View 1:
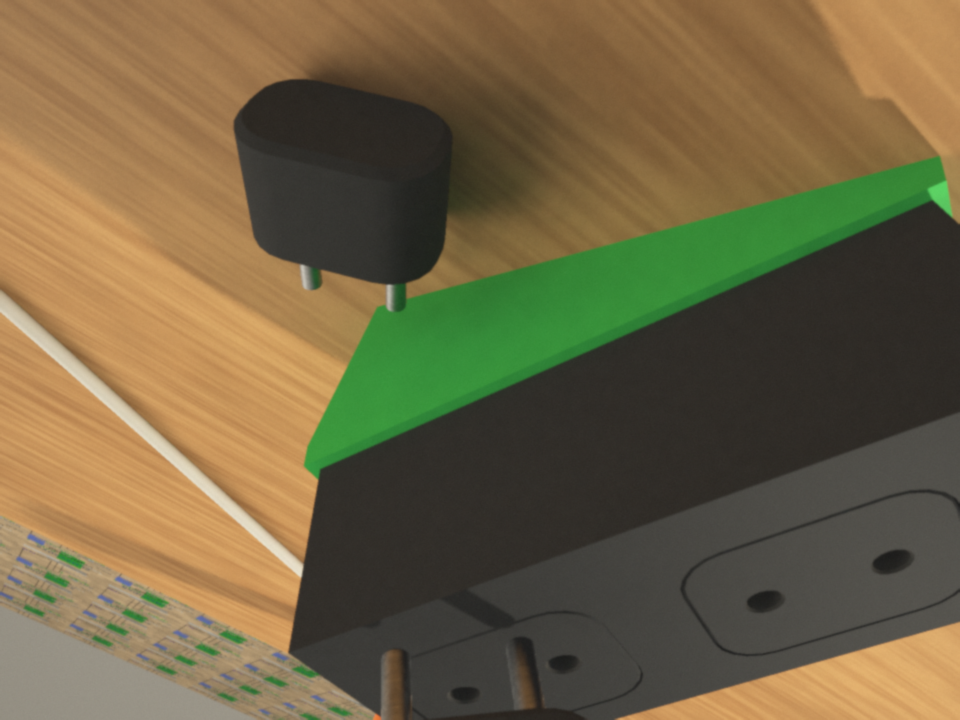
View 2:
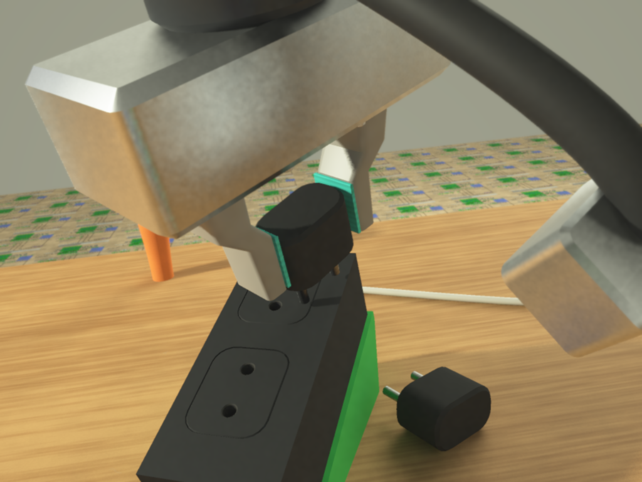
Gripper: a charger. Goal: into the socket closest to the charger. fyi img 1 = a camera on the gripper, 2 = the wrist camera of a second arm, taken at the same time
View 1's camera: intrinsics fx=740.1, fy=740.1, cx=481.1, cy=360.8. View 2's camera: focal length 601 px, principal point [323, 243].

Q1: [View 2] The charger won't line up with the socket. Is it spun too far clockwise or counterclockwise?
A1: It's spun 29° too far clockwise.
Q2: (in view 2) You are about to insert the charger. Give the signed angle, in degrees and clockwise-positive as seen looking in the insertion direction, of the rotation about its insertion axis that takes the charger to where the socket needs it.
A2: -29°
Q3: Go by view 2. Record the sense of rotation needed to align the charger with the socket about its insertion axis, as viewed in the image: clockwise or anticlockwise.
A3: anticlockwise
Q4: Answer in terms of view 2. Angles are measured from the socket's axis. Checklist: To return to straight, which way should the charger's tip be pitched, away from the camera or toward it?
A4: The tip should be pitched 5° toward the camera.
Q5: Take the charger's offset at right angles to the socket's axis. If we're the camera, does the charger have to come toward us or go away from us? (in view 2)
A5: away from us
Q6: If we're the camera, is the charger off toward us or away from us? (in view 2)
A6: toward us
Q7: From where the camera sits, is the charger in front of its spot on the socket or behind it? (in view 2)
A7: in front
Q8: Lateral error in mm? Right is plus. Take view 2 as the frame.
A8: 16 mm
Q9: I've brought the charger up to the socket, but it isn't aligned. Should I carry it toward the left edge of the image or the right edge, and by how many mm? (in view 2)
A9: The left edge, 16 mm
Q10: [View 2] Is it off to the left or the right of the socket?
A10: right
